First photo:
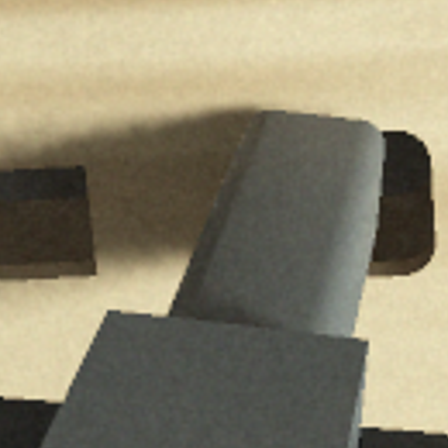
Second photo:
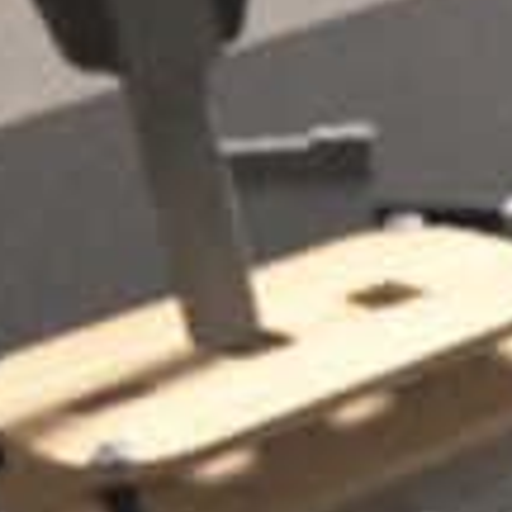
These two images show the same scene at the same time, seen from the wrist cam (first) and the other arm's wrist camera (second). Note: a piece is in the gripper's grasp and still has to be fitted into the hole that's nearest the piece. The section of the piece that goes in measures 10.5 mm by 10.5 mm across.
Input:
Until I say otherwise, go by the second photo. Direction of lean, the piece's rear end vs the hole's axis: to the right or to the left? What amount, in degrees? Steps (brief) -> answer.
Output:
Tip at [224, 332]
50 mm back along its center line: [149, 24]
If it were straight, that would be at [172, 18]
The difference has a component of 23.2 px to the left
At about 6.83 px/mm, that's 23.2 / 6.83 = 3.4 mm
Its rear end leans asin(3.4 / 50) = 4° that way, so its tip points to the right
=> Left, 4°

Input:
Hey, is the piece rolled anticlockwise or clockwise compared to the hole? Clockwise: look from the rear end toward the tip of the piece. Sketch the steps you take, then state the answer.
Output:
Across its tip, its midline runs from [195, 344] to [253, 321]
Matched to the hole, that would run from [197, 345] to [251, 320]
So it's rolled about 9° clockwise
=> Clockwise

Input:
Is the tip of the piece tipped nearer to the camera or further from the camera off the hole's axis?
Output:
Further

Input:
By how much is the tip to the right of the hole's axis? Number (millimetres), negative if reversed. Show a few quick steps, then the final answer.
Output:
Tip at [224, 332], hole at [253, 344]
Gap along the axis ≈ 2.3 mm
Pushed straight in, it lands at [227, 345]
Its miss has a component of 26.8 px to the left
Scale that way ≈ 6.23 px/mm
Offset = 26.8 / 6.23 = 4.3 mm
=> -4.3

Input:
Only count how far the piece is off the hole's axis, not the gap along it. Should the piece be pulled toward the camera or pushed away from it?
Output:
pulled

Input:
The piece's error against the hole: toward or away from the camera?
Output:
Away
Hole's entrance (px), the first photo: [356, 206]
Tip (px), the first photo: [311, 180]
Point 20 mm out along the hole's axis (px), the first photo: [353, 307]
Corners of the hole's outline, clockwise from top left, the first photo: [272, 137], [429, 128], [437, 274], [284, 282]
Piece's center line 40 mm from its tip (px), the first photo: [240, 408]
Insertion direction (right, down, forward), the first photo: [-0.01, -0.38, 0.93]
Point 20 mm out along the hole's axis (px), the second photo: [235, 225]
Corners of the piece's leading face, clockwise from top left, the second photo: [182, 335], [240, 313], [267, 330], [208, 353]
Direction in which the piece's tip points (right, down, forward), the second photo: [0.17, 0.87, 0.46]
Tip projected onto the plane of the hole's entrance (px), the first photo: [312, 170]

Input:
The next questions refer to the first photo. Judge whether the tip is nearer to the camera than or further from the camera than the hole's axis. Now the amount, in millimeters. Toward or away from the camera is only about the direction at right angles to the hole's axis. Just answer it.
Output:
Nearer, 2.8 mm

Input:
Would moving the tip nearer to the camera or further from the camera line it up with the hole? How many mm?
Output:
Further, 2.8 mm
